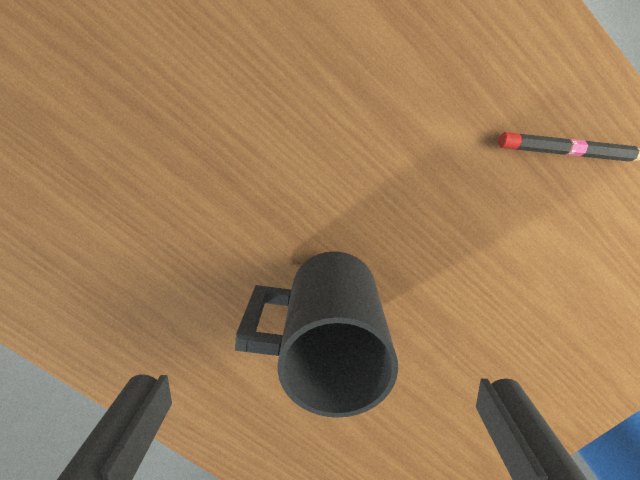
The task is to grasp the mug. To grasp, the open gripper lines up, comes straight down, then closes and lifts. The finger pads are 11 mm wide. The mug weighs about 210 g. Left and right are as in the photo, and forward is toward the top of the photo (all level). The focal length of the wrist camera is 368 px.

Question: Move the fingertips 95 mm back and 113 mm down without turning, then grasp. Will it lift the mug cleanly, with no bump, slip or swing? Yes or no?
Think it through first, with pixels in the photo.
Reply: Open fingertips: (256, 383) and (390, 384)
Their height above the table: 77 mm
Way in: clear.
The fingers overlap it by 24 mm from their tips.
They meet a corner or a slope.
That's too steep for friction to hold.
Answer: No

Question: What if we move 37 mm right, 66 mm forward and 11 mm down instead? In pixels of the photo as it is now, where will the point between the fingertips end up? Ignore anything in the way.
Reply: (468, 156)

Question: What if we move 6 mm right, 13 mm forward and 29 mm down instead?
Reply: (341, 301)

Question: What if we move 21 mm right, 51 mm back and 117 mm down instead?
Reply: (357, 324)
